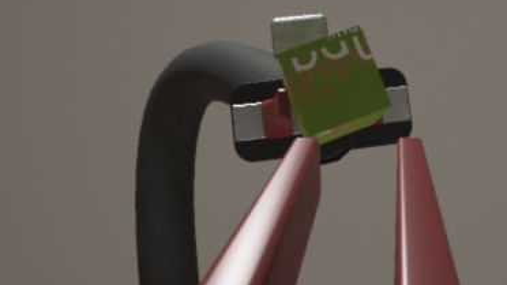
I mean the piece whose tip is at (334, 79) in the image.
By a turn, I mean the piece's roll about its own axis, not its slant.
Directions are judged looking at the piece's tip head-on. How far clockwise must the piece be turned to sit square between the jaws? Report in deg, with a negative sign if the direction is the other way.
+14

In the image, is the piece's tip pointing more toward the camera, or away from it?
toward

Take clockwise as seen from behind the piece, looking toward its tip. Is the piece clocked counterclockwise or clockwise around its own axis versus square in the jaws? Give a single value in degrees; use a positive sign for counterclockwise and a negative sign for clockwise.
-14

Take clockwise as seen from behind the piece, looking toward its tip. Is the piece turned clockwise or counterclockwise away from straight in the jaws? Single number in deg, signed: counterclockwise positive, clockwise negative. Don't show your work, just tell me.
-14

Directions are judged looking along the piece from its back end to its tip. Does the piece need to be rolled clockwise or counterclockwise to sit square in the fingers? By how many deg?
14° counterclockwise
